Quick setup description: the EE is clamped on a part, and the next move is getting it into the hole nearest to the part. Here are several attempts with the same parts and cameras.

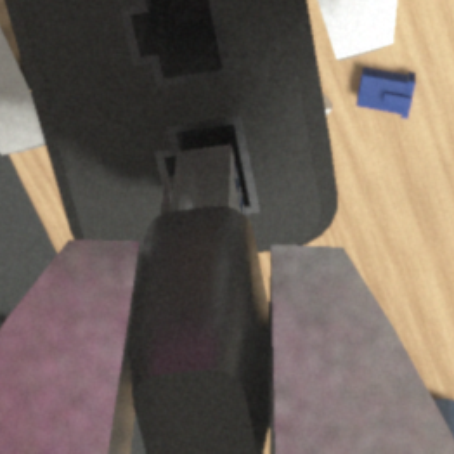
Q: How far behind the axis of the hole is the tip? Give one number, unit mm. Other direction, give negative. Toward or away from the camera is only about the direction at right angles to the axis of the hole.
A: 0

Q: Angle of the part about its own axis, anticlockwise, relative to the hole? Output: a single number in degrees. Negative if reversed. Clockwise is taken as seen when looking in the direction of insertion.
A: 0

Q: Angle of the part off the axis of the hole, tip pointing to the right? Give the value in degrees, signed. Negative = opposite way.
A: 0

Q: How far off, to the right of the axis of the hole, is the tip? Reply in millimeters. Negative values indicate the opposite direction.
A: 0

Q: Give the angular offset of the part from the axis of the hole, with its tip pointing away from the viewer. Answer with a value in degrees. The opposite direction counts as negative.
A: 0

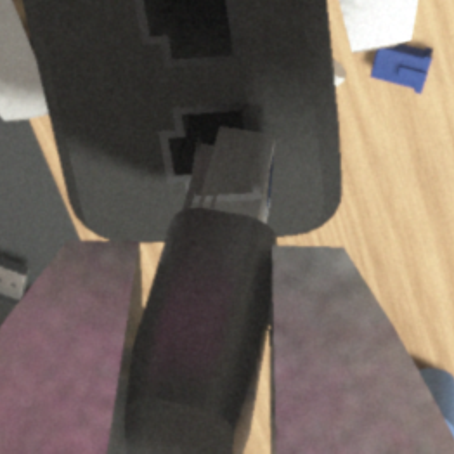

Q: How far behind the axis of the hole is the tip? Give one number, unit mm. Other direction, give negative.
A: -1

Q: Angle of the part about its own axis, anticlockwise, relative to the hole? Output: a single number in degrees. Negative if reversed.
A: -10

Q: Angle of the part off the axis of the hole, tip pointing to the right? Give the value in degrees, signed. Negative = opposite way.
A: 6

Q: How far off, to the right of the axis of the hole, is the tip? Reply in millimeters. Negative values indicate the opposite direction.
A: 4

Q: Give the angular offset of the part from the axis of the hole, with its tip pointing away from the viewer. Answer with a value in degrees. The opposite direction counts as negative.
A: -8

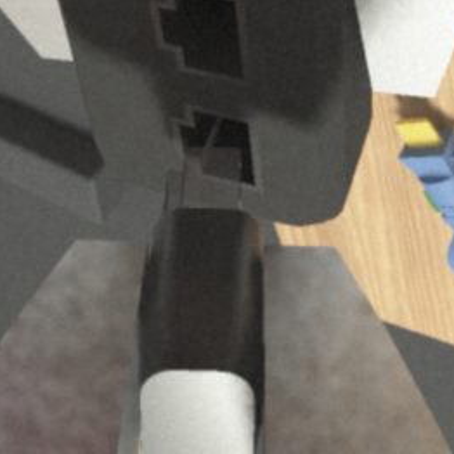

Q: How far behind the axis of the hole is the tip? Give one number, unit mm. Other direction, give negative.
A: 1

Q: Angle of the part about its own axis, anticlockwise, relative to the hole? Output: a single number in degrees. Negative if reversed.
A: -2

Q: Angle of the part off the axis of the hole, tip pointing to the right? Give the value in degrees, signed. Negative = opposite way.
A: -12

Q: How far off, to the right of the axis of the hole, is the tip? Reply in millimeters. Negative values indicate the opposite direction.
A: 1

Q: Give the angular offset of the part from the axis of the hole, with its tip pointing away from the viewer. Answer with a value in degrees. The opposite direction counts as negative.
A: 24
